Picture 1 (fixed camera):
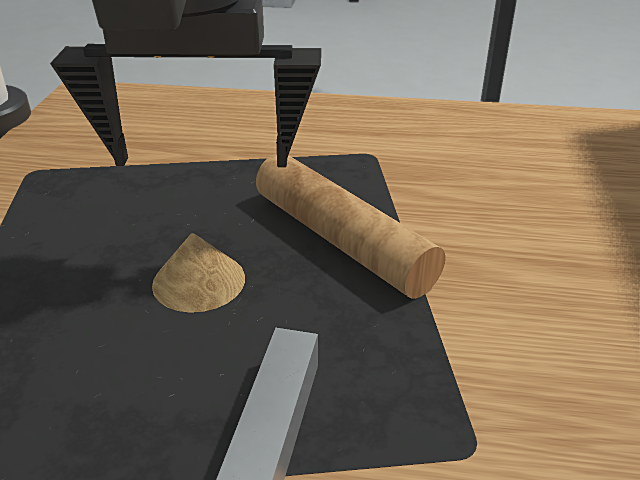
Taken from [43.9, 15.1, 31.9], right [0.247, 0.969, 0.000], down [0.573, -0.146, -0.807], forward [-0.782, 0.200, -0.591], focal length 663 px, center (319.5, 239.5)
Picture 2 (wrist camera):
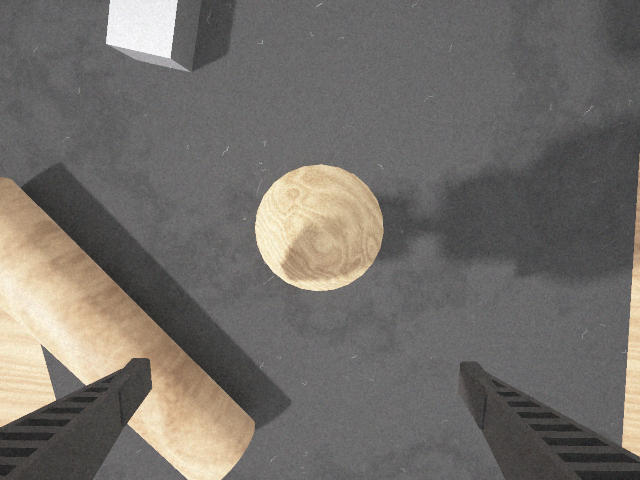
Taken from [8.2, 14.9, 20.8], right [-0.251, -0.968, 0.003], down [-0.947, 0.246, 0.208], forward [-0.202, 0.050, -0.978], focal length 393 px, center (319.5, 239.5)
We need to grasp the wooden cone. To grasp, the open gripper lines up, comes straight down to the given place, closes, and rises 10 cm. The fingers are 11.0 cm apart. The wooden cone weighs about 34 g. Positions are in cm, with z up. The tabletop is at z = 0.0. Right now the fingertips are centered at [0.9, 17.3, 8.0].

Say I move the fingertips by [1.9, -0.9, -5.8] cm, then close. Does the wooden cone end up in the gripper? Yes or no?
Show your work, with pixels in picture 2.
Open fingertips: [205, 270] and [428, 273]
Their height above the table: 2.2 cm
Way in: clear.
The fingers overlap it by 0.7 cm from their tips.
They meet a corner or a slope.
That's too steep for friction to hold.
Answer: No

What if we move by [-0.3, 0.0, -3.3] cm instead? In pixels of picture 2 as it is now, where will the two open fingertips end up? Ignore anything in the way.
[185, 338] and [433, 341]

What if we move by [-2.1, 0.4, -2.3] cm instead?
[183, 389] and [440, 392]
